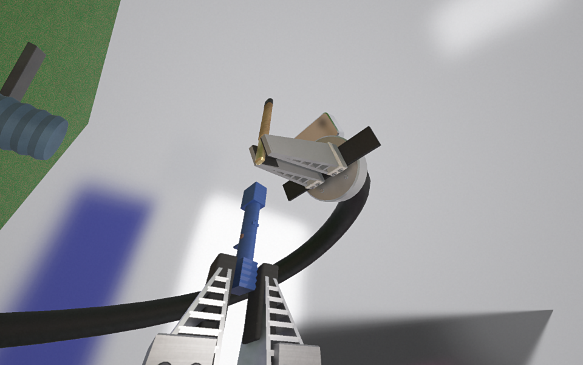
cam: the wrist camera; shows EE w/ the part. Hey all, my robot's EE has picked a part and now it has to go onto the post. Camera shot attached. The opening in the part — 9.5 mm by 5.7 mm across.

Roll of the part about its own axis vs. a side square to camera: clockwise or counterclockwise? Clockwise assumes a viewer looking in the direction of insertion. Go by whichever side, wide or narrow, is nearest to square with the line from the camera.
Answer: Clockwise
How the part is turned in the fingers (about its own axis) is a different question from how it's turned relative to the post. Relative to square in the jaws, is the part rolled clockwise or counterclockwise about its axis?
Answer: Clockwise
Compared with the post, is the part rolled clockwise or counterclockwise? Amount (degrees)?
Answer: 0 degrees
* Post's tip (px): (259, 162)
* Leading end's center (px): (255, 189)
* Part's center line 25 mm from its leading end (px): (250, 222)
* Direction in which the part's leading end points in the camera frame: [0.00, -0.72, 0.69]
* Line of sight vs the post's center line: 41 degrees
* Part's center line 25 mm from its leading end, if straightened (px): (250, 222)
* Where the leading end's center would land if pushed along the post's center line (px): (259, 162)
